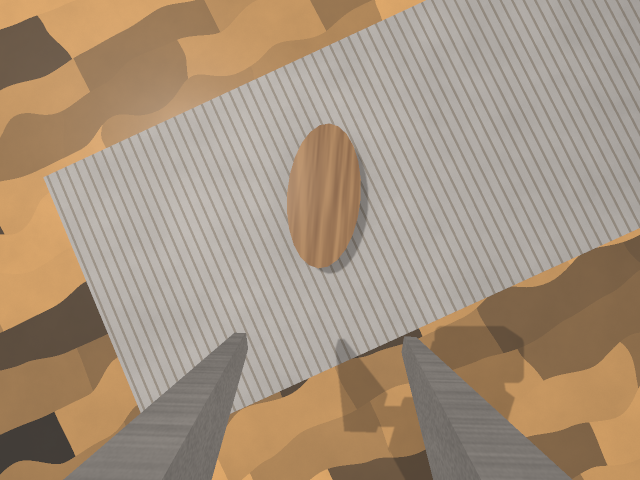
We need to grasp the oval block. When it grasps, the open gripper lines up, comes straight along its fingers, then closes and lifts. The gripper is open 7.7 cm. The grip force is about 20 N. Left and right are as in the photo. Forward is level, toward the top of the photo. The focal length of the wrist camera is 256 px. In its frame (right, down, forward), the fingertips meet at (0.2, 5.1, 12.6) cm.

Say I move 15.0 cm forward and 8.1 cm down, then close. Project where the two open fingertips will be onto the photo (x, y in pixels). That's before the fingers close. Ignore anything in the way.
(278, 123) and (371, 124)

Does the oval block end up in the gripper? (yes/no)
no

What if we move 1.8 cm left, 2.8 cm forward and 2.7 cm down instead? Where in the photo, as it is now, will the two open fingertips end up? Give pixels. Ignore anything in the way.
(232, 277) and (358, 279)

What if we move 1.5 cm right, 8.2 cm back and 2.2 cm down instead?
(282, 472) and (419, 477)
